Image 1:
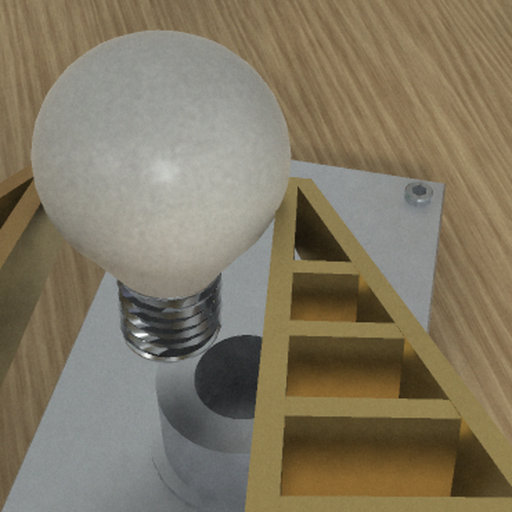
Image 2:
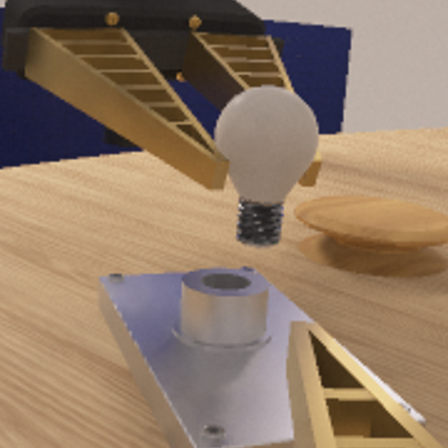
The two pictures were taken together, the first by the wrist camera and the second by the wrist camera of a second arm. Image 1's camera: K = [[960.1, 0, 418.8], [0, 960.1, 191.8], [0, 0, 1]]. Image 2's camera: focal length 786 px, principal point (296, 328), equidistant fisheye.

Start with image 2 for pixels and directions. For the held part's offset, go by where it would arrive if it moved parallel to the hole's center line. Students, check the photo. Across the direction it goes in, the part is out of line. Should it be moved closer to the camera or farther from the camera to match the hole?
Closer

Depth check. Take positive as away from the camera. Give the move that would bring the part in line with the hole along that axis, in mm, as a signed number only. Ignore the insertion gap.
-5.1

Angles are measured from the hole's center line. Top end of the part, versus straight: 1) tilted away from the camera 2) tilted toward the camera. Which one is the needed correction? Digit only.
1

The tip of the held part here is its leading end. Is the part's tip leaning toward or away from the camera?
It's leaning away from the camera.

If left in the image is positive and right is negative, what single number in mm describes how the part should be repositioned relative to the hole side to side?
+8.7 mm

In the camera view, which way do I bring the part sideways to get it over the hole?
To the left
